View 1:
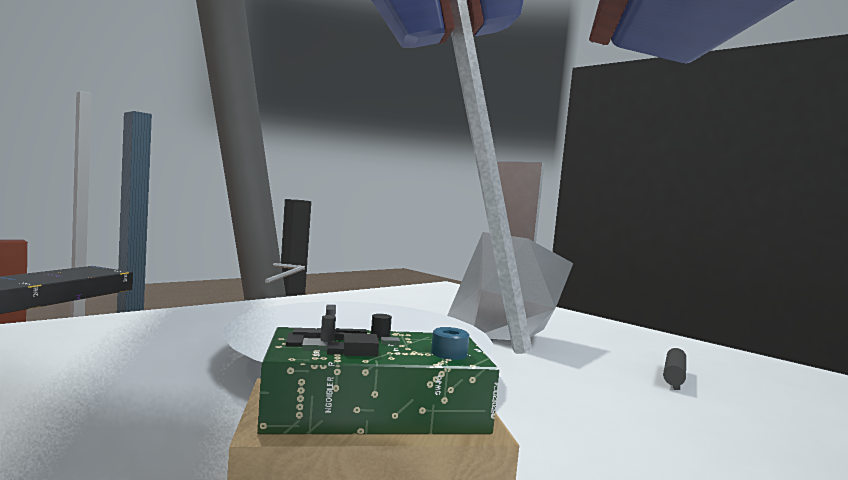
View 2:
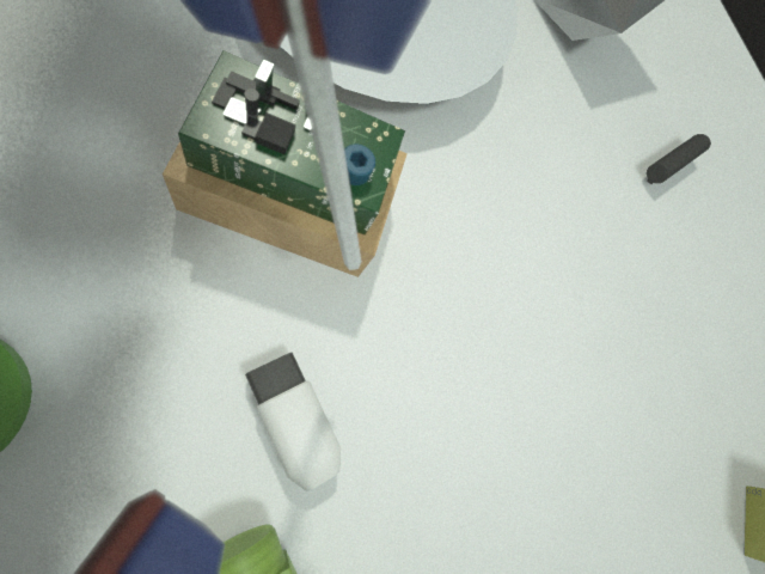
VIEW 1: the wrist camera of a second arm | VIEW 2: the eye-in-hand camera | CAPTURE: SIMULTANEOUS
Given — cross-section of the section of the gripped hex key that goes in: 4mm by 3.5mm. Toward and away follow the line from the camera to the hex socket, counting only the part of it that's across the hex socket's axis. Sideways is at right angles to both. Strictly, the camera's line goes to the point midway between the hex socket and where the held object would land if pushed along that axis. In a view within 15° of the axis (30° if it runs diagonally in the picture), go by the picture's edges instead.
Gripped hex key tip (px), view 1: (522, 350)
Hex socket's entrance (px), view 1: (451, 331)
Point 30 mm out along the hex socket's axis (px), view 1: (462, 215)
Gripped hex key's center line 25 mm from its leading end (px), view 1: (499, 228)
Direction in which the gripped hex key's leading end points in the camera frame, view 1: [0.21, 0.97, 0.14]
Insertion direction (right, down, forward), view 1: [-0.09, 0.99, 0.08]
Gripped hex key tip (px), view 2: (353, 263)
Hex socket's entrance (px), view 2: (358, 159)
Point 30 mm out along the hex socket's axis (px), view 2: (390, 82)
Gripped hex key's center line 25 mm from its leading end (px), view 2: (342, 209)
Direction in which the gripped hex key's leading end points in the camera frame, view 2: [0.02, 0.35, 0.94]
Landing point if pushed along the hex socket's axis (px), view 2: (348, 269)
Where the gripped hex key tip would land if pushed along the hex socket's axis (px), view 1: (519, 375)
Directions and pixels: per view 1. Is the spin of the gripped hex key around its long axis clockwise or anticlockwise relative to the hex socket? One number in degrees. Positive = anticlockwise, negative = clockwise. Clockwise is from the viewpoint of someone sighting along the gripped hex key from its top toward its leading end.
-7
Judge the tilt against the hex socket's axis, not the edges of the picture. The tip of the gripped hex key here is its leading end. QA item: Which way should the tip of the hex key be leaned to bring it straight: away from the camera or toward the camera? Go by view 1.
The tip should be leaned 6° toward the camera.
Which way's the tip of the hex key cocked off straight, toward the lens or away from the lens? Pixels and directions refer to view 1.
Away
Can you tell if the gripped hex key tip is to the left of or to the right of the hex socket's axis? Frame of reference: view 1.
Right
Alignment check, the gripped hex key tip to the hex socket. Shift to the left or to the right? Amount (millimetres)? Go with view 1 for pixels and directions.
16 mm left
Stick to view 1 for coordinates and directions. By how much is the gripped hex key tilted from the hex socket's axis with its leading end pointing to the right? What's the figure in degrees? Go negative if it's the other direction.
16
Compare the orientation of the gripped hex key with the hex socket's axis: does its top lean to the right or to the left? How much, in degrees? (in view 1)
16° left
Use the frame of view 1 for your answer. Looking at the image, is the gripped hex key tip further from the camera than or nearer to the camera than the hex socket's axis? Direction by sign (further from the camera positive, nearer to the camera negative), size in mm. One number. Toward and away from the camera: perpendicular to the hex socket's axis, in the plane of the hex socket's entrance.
-27
